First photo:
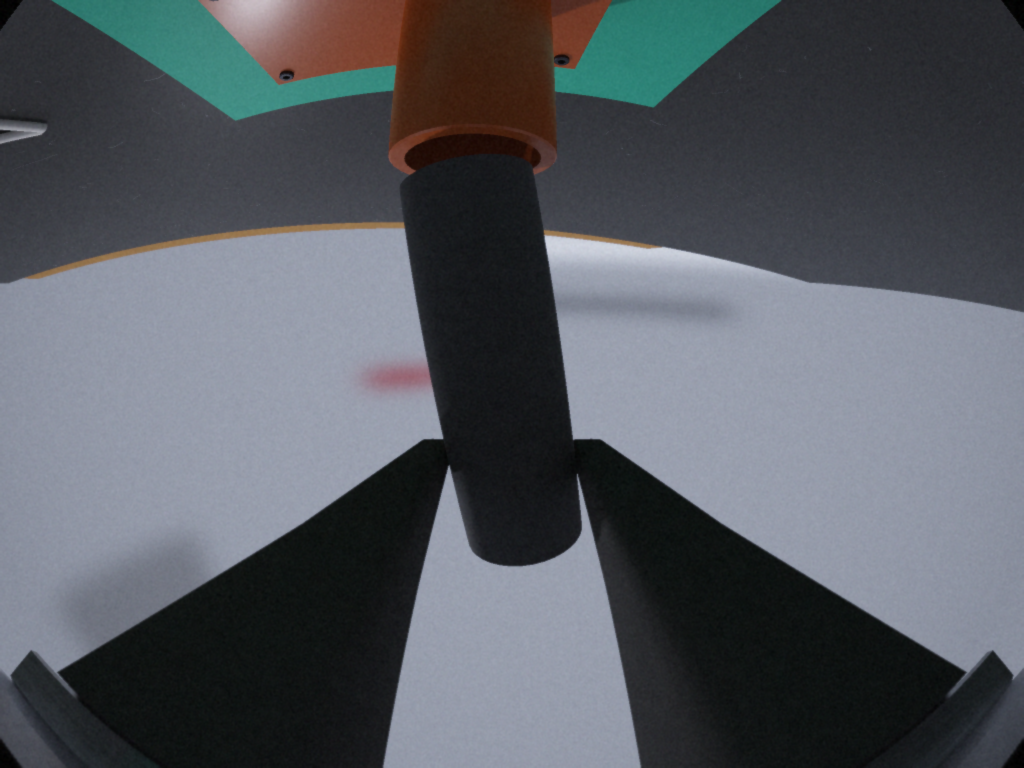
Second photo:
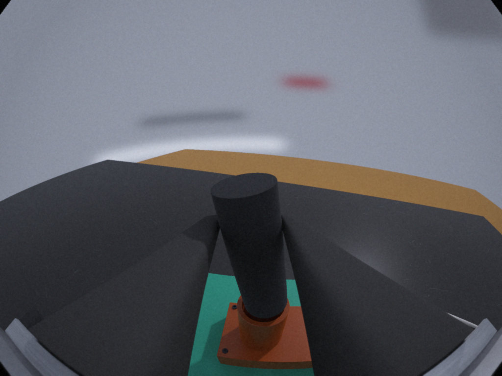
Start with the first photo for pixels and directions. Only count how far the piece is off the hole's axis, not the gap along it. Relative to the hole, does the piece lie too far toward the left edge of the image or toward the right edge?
It lies too far toward the left edge.
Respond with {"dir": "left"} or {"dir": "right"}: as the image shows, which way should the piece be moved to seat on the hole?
{"dir": "right"}
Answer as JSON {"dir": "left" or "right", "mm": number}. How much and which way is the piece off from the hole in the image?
{"dir": "left", "mm": 1.2}
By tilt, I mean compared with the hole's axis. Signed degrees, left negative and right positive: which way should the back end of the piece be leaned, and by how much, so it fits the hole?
-9°
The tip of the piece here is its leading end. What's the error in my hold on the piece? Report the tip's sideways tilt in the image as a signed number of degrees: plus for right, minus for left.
-9°
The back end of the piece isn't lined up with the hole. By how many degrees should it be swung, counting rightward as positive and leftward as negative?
-9°
